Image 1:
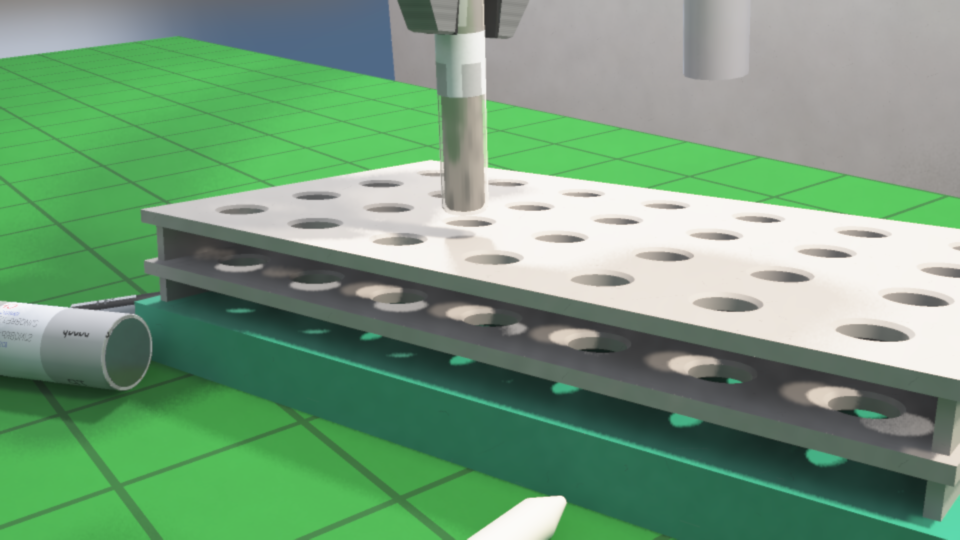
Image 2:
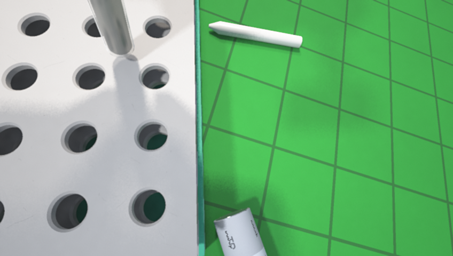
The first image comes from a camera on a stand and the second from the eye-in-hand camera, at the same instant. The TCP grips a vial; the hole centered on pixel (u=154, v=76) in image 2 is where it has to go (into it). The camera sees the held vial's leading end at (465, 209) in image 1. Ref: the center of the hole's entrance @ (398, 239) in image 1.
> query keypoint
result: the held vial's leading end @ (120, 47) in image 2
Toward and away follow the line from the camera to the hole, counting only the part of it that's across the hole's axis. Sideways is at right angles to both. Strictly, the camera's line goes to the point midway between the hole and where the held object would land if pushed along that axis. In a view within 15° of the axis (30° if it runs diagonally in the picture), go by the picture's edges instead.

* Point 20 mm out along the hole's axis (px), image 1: (397, 161)
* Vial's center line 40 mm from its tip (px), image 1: (460, 53)
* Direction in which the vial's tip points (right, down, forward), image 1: [0.03, 0.93, 0.36]
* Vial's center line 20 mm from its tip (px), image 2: (109, 11)
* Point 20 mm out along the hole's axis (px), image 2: (144, 48)
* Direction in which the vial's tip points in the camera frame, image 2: [-0.21, 0.36, 0.91]
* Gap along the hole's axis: 7 mm
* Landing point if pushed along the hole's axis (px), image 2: (126, 57)
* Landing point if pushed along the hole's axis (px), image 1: (464, 235)
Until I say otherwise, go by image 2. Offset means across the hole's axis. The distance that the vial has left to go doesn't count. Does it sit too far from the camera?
Yes.
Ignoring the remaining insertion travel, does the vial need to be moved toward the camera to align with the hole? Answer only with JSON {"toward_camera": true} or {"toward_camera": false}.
{"toward_camera": true}
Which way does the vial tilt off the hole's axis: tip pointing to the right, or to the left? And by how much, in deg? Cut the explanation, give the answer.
Left, 7°
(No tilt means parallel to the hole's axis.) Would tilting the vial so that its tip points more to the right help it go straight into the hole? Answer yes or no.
yes
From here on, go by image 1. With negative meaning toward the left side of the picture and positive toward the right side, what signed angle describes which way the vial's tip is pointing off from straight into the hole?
+3°
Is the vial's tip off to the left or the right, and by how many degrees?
The right, 3°
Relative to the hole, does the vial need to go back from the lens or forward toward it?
Forward toward the lens, 4 mm.
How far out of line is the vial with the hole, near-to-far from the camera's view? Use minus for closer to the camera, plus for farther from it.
+4 mm
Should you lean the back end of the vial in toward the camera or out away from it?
away
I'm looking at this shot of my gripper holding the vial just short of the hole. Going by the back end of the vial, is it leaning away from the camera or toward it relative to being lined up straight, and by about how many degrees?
Toward the camera, 7°
